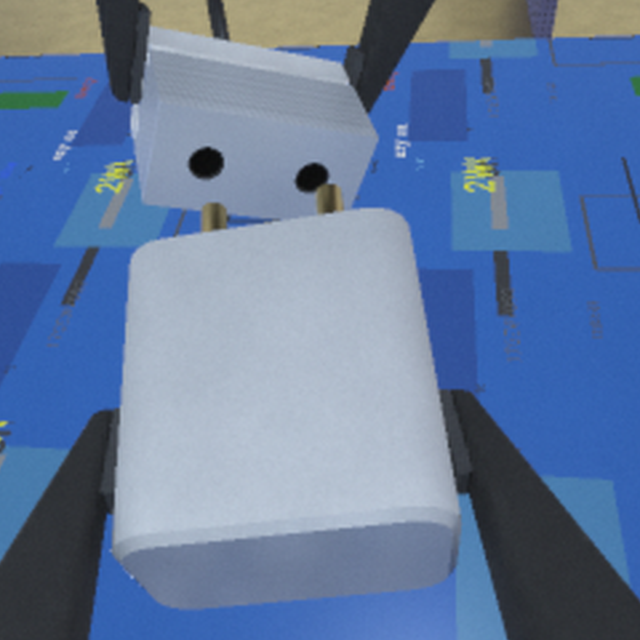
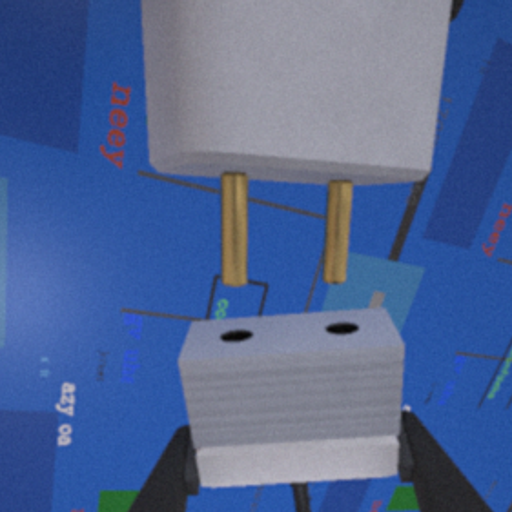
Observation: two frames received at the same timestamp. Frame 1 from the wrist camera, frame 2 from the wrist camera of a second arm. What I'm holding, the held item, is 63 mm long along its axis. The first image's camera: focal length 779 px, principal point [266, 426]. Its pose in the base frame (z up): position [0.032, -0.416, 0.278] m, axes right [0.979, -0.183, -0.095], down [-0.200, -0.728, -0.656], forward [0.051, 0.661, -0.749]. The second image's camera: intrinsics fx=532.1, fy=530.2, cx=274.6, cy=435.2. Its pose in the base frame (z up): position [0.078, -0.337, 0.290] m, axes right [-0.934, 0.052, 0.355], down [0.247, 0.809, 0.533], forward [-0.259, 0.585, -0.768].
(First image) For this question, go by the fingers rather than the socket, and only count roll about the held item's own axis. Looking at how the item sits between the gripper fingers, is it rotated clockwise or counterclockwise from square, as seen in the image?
Counterclockwise
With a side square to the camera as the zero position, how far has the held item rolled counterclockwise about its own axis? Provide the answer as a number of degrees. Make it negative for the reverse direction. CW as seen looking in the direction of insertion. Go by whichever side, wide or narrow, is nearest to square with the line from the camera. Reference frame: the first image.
7
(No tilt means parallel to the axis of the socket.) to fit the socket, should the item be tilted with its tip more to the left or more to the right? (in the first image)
left
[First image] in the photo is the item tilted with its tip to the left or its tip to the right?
right
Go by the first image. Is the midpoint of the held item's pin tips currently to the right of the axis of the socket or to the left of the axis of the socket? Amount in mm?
Right, 0.1 mm
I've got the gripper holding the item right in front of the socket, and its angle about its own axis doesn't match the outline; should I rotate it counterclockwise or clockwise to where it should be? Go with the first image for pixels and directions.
Rotate it 26° clockwise.
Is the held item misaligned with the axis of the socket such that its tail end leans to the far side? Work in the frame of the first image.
Yes
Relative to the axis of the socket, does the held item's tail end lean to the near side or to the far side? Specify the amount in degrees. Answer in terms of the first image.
Far side, 6 degrees
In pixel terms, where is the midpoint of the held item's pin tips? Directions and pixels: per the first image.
[270, 200]
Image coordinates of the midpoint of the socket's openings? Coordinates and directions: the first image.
[260, 171]
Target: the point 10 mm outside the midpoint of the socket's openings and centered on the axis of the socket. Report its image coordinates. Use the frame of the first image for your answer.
[271, 206]
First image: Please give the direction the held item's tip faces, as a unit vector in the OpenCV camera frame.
[-0.04, -0.86, 0.50]
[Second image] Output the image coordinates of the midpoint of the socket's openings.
[289, 332]
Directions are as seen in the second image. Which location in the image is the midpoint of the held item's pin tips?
[285, 284]
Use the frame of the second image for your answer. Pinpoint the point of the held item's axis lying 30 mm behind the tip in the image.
[293, 77]
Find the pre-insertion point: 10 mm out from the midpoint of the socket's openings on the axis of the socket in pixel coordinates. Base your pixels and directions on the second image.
[285, 276]
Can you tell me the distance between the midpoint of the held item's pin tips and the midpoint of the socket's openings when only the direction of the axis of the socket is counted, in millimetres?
8.8 mm
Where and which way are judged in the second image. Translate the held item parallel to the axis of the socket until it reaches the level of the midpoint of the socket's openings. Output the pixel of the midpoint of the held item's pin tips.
[289, 332]
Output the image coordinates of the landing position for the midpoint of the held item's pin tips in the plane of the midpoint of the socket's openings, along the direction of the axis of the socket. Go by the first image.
[260, 170]
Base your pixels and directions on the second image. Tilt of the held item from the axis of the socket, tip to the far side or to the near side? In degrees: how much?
Near side, 10 degrees
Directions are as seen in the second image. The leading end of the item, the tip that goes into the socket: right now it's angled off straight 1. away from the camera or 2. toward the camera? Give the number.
2
